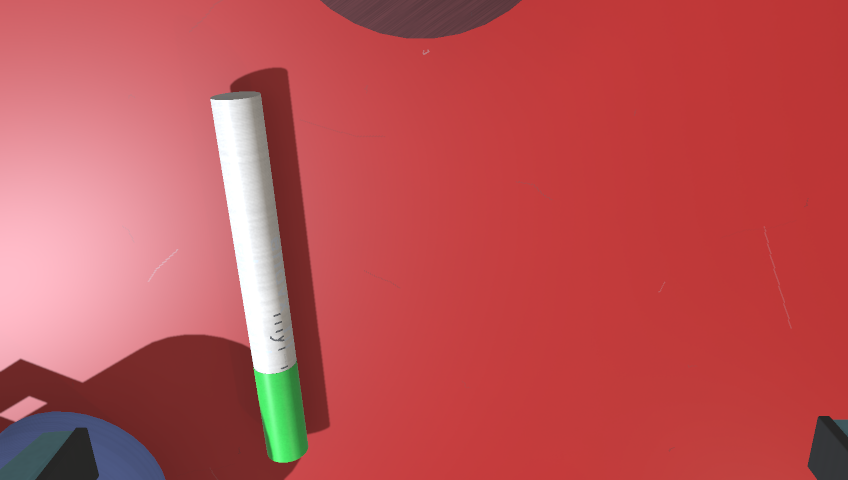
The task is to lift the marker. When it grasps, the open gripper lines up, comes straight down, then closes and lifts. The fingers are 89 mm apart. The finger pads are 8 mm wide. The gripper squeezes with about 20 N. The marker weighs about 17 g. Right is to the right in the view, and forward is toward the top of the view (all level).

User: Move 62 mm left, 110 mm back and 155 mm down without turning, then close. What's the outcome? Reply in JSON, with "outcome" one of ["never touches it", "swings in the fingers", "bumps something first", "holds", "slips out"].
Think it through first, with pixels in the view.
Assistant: Open fingertips: (168, 421) and (392, 418)
Their height above the table: 7 mm
Way in: clear.
The fingers overlap it by 10 mm from their tips.
Width at the pads: 15 mm
Once gripped, the pads press on it head-on.
Weight: about 17 g
Center of mass: (264, 291), 57 mm horizontally from the middle of where it's gripped
The pads can hold that.
Answer: {"outcome": "holds"}

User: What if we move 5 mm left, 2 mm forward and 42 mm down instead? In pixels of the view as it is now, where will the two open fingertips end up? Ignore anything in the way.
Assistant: (171, 290) and (665, 280)
